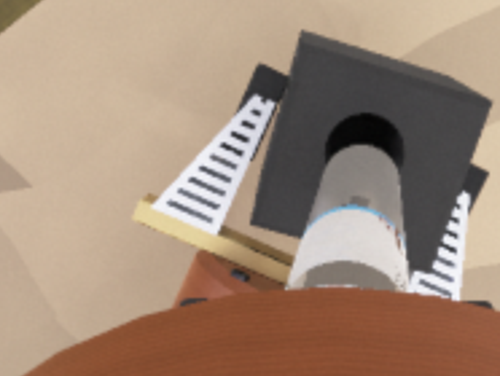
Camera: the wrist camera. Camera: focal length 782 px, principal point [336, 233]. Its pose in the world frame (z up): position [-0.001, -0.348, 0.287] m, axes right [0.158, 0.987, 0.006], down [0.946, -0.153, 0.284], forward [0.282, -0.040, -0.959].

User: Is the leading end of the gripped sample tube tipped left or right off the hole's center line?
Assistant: right
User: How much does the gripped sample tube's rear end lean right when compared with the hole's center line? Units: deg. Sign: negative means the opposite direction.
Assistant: -6
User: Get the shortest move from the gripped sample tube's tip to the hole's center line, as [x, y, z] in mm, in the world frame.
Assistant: [-4.6, 2.2, 0.0]
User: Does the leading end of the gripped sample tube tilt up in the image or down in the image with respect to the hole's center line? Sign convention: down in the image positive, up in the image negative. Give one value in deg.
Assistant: 0
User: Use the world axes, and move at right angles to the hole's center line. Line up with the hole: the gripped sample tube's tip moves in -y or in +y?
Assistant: +y
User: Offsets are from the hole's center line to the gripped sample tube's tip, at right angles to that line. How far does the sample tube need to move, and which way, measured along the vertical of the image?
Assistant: 5 mm toward the top
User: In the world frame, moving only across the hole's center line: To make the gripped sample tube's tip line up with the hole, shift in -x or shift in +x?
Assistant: -x
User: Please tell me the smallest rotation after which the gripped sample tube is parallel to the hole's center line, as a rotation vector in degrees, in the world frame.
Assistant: [-6, 1, 0]
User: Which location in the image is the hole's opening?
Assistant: [364, 153]
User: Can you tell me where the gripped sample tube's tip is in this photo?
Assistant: [361, 181]
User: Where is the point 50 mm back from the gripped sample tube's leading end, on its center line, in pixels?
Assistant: [353, 250]
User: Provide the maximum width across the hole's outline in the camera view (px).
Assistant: 81 px
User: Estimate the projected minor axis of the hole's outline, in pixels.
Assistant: 78 px
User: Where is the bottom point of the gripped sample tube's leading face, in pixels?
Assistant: [360, 214]
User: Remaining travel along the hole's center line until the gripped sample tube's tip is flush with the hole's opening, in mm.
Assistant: Hard to tell from nearly end-on: roughly 0 to 15 mm. A look from the side would help.
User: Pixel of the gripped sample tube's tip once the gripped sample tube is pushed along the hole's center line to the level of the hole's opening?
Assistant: [358, 173]
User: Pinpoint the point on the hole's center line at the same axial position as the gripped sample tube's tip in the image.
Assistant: [367, 161]
